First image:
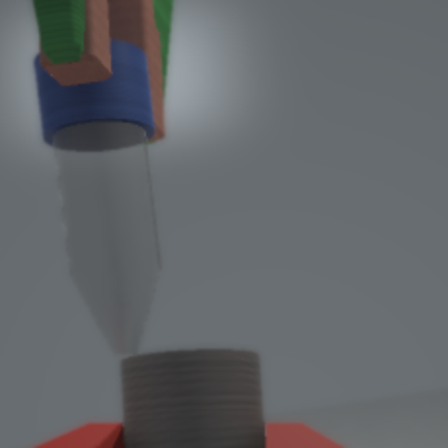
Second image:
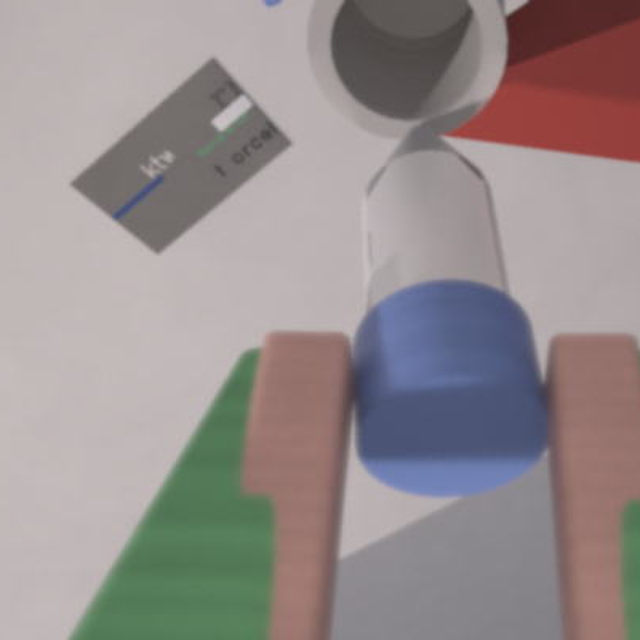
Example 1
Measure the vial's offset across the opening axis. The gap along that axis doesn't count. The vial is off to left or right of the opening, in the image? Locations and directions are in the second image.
Right

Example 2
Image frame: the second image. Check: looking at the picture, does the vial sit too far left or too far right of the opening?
Too far right

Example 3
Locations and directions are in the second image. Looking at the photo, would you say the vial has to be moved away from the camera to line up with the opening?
No

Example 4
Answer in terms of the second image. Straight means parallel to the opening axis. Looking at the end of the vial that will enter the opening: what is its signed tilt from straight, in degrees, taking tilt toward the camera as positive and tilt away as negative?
2°

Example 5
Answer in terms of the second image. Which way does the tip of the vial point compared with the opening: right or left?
Left

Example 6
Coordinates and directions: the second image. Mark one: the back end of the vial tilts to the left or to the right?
right
